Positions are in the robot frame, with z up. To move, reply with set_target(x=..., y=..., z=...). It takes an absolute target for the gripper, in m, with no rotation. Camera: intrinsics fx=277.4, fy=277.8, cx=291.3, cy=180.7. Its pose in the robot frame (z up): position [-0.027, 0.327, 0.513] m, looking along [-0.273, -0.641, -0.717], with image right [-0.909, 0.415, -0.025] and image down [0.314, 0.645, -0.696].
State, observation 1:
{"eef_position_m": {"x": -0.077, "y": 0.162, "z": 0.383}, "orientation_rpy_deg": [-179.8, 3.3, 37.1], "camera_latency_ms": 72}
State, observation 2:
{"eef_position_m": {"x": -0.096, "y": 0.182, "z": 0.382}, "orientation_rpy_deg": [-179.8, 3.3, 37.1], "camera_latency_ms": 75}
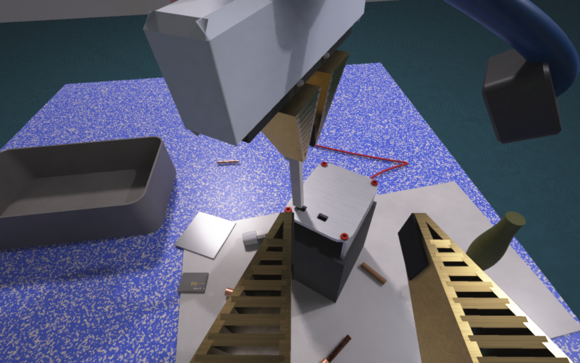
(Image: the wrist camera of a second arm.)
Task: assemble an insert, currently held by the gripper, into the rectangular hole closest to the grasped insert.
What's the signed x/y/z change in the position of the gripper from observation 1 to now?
{"x": -0.019, "y": 0.020, "z": -0.001}
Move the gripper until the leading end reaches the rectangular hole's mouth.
set_target(x=-0.098, y=0.185, z=0.379)
